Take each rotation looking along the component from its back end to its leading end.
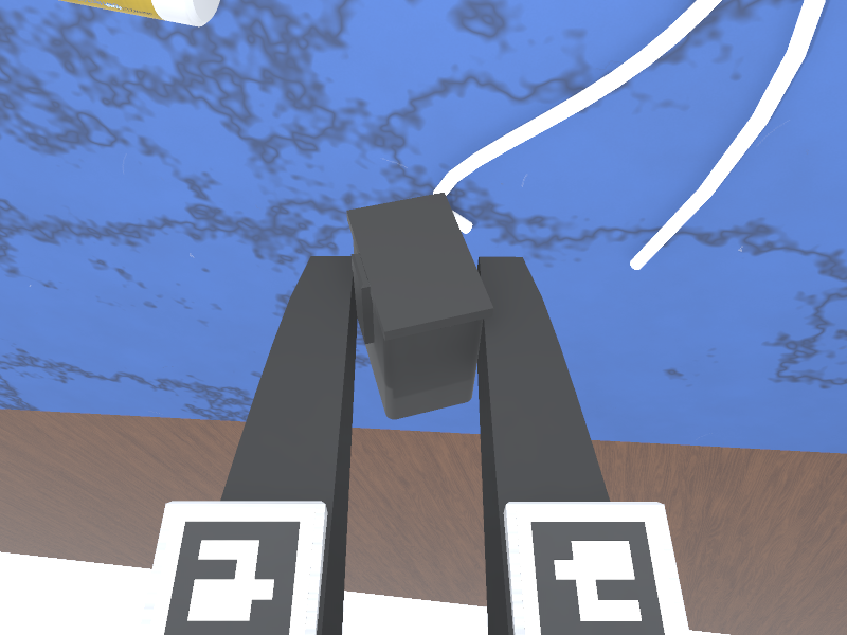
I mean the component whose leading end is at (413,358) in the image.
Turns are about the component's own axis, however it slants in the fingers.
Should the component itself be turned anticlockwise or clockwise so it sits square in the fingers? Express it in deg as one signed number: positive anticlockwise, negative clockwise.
-16

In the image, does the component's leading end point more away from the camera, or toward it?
away

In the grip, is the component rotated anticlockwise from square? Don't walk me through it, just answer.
yes
